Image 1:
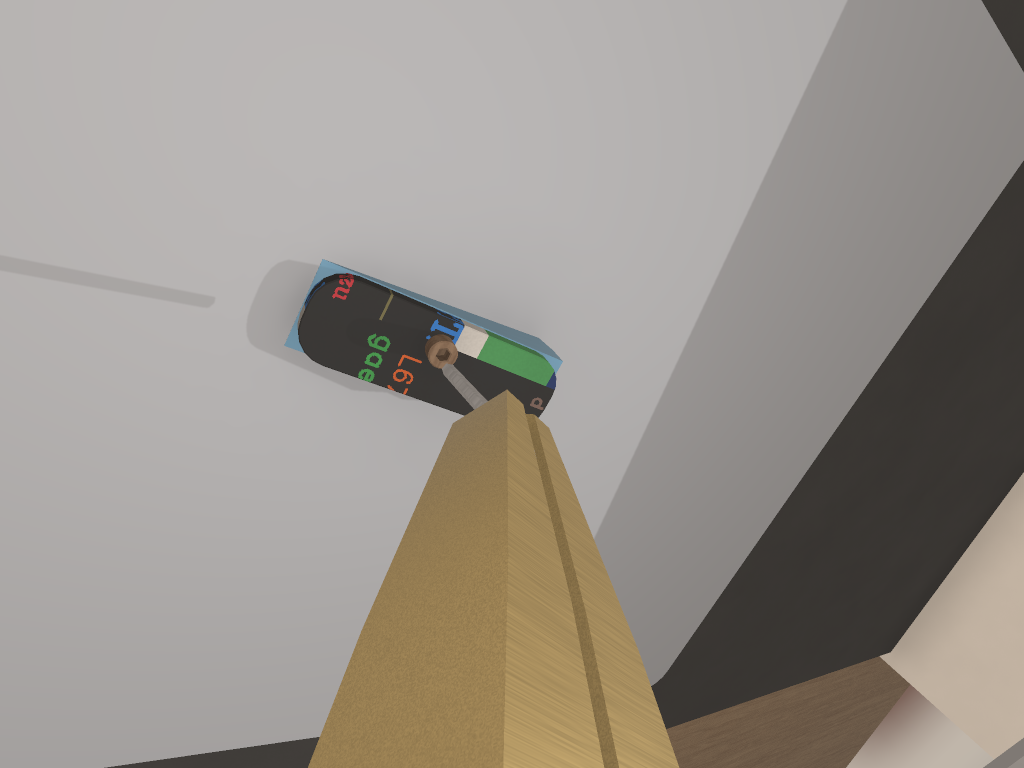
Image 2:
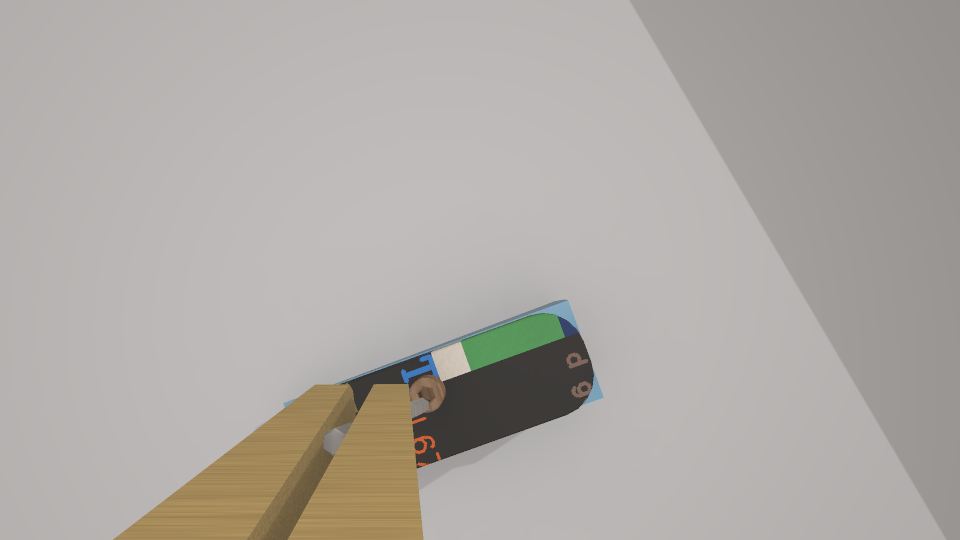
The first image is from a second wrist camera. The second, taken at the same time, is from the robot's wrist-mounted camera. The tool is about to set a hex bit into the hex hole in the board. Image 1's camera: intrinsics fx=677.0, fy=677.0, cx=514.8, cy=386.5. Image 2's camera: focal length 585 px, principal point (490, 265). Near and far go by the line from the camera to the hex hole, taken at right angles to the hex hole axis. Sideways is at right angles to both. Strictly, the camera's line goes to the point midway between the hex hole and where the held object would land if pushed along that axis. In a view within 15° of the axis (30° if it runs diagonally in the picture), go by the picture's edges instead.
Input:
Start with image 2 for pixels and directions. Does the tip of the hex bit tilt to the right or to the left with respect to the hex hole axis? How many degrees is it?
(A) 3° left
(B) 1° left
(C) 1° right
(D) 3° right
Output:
D
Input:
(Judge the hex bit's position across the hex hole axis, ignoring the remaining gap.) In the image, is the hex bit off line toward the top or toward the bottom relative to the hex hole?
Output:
Toward the bottom
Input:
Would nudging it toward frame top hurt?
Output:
No
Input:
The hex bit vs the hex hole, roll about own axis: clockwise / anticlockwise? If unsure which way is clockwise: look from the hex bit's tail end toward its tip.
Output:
clockwise
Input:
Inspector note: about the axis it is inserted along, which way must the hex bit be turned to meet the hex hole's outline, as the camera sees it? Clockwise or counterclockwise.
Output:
counterclockwise
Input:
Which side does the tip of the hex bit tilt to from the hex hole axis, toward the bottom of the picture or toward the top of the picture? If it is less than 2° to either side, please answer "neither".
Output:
down
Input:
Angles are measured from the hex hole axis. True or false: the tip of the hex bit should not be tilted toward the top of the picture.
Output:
False
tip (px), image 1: (447, 369)
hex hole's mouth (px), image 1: (443, 355)
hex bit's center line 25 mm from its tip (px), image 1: (474, 398)
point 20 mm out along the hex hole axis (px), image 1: (458, 384)
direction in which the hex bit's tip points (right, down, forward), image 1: [-0.36, -0.32, 0.88]
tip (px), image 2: (422, 405)
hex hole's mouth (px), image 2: (425, 395)
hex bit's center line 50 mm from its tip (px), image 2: (358, 431)
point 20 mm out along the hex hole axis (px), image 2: (412, 412)
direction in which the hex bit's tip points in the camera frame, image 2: [0.08, 0.15, 0.98]
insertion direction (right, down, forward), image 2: [0.04, 0.03, 1.00]
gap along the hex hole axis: 8.0 mm
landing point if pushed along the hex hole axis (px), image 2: (427, 399)
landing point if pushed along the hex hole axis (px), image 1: (442, 358)
